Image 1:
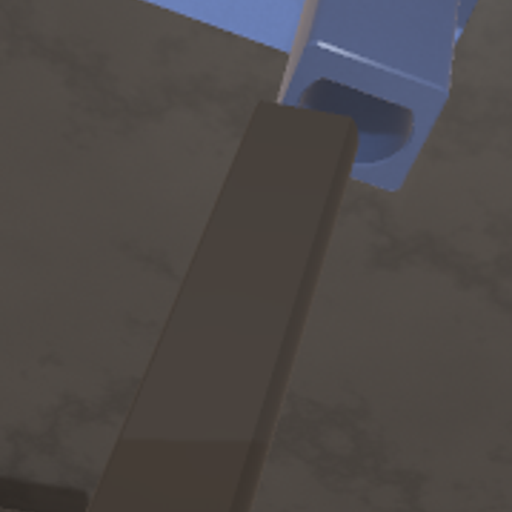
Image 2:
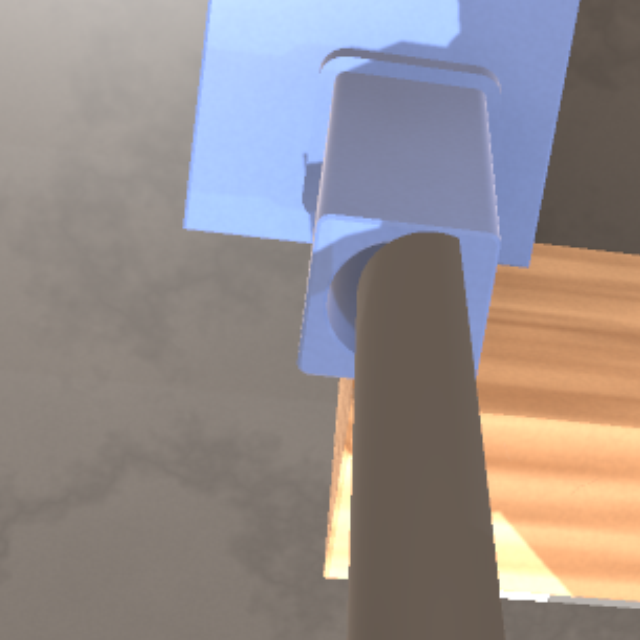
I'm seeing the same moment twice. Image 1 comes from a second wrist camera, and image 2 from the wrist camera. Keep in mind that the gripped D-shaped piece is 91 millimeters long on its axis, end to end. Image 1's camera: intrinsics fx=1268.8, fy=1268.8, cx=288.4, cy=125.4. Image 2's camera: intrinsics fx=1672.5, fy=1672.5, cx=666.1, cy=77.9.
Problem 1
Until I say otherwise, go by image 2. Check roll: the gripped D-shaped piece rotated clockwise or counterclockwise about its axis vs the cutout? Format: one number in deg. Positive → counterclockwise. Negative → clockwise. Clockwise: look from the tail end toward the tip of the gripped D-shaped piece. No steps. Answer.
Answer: 15

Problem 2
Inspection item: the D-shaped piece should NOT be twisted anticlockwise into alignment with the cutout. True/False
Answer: True

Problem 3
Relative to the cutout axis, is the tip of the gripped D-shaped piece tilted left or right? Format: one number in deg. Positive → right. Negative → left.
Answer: -1

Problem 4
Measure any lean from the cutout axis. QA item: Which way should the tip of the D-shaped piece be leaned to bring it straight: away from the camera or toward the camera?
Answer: The tip should be leaned 4° toward the camera.

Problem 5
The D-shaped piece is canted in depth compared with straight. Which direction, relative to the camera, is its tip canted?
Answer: Away from the camera

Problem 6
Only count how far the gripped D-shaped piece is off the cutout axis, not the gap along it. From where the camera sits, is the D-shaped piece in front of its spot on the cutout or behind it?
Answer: in front

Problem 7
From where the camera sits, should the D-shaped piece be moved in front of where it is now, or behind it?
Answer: behind
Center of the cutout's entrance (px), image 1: [354, 120]
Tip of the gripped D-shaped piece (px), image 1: [305, 129]
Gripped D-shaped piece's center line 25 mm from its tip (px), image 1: [256, 267]
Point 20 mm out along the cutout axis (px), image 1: [333, 226]
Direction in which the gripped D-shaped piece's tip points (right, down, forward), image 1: [0.22, -0.58, 0.78]
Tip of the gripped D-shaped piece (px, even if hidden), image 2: [426, 290]
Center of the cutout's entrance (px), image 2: [398, 306]
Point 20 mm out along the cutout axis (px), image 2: [396, 410]
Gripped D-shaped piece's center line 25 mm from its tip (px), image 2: [433, 414]
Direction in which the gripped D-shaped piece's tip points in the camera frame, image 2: [-0.16, -0.30, 0.94]
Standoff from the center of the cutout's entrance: 0.75 cm
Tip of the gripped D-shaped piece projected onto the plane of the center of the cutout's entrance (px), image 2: [425, 256]
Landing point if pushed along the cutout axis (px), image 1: [314, 93]
